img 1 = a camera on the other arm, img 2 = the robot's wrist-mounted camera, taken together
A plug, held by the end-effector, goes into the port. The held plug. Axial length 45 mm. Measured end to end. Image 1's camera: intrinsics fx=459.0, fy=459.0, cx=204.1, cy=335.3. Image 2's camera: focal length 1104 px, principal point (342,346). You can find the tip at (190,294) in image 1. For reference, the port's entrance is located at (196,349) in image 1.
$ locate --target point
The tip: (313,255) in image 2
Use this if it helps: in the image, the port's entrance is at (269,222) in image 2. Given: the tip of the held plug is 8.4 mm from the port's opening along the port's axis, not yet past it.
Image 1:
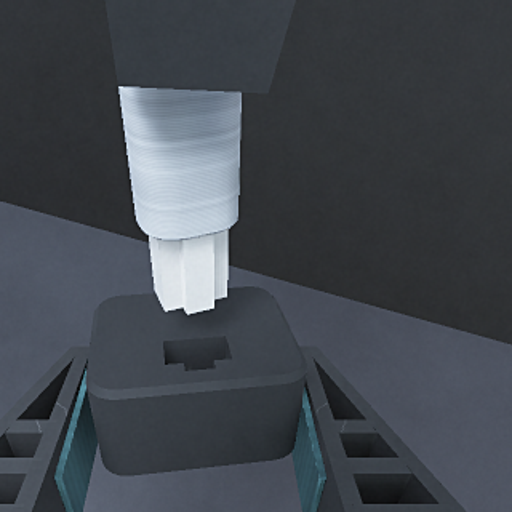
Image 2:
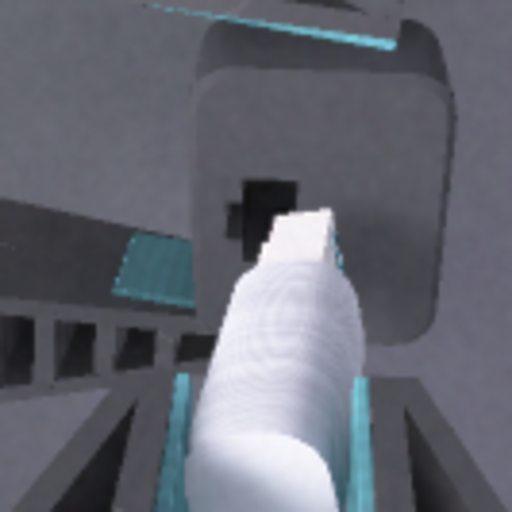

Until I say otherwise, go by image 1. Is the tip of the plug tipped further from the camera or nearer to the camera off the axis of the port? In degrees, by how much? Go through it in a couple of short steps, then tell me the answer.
If it were straight, the plug would be seen about 59° from end-on
It's seen about 54° from end-on
Its back end leans 59 - 54 = 5° nearer to the camera, so its tip points further from the camera
So: further, 5°
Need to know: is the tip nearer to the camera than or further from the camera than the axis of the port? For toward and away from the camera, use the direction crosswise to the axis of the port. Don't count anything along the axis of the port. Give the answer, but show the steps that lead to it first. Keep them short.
Image 1: tip at (190,294), port at (196,349)
Image 2: tip at (313,255), port at (269,222)
Let g be the gap along the axis, d the offset away from image 1's camera, and s the offset to the right in image 1
s ≈ -0.8 mm
In image 1 it looks 10.0 mm out along the axis: 0.79 g + 0.61 d = 10.0
In image 2 it looks 5.5 mm across the axis (right is positive): 1.0 d - 0.03 s = 5.5
Solving: g = 8.4 mm, d = 5.5 mm
So: further
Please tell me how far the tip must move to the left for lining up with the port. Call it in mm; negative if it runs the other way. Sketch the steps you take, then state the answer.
Tip at (190,294), port at (196,349)
Gap along the axis ≈ 8.4 mm
Pushed straight in, it lands at (191,332)
Its miss has a component of 4.4 px to the left
Scale that way ≈ 5.36 px/mm
Offset = 4.4 / 5.36 = 0.8 mm
So: -0.8
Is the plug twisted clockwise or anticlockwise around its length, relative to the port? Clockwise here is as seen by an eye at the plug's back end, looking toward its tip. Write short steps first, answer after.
Across its tip, its midline runs from (159,301) to (220,287)
Matched to the port, that would run from (158,297) to (222,291)
So it's rolled about 13° anticlockwise
So: anticlockwise
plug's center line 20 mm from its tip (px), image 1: (185,188)
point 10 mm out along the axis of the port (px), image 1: (195,302)
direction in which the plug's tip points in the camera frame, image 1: [0.02, 0.75, 0.66]
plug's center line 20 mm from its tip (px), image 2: (294,346)
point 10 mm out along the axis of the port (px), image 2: (266,262)
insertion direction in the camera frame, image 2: [-0.02, -0.57, 0.82]
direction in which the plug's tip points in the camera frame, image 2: [0.08, -0.55, 0.83]
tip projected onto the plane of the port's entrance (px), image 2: (313,221)
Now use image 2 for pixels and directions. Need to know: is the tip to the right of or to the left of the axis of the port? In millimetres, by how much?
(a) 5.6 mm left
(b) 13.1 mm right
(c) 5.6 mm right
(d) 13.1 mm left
c
